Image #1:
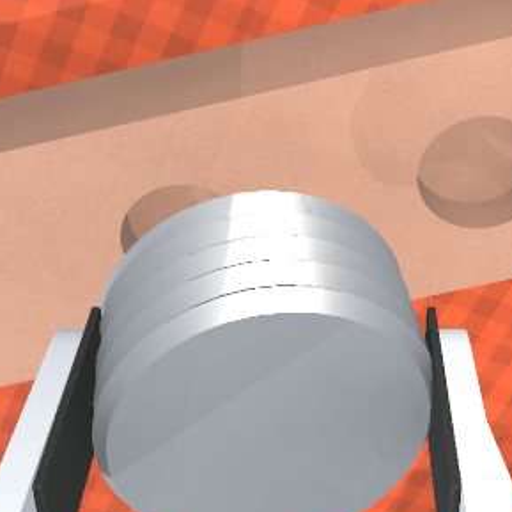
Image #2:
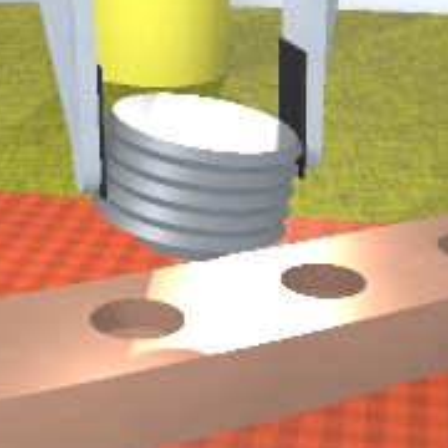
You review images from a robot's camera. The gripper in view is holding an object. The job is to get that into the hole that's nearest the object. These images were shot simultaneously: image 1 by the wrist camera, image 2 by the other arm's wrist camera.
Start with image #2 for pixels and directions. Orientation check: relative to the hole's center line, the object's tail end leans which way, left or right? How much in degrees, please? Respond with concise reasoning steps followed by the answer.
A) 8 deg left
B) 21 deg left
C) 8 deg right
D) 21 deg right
Leading end at (184, 242)
20 mm back along its center line: (198, 160)
If it were straight, that would be at (186, 159)
The difference has a component of 12.4 px right
At about 4.47 px/mm, that's 12.4 / 4.47 = 2.8 mm
Its tail end leans asin(2.8 / 20) = 8° that way, so its leading end points left
=> C
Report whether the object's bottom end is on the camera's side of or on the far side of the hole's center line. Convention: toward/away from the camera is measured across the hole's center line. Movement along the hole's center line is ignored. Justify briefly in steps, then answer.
Image #2: leading end at (184, 242), hole at (137, 318)
Image #1: leading end at (249, 282), hole at (185, 239)
Let g be the gap along the axis, d the offset away from image #2's camera, and s the offset to the right in image #2
s ≈ 10.3 mm
In image #2 it looks 17.5 mm out along the axis: 0.9 g + 0.44 d - 0.01 s = 17.5
In image #1 it looks 5.1 mm out along the axis: 0.6 g - 0.8 d + 0.04 s = 5.1
Solving: g = 16.4 mm, d = 6.4 mm
=> Far side
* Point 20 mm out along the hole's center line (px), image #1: (172, 320)
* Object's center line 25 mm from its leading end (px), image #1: (268, 410)
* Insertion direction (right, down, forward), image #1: [-0.04, -0.43, 0.90]
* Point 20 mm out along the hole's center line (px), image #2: (138, 237)
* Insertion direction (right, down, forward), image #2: [0.00, 0.95, 0.33]
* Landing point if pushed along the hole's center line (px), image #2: (182, 307)
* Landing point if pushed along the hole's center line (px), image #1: (253, 218)
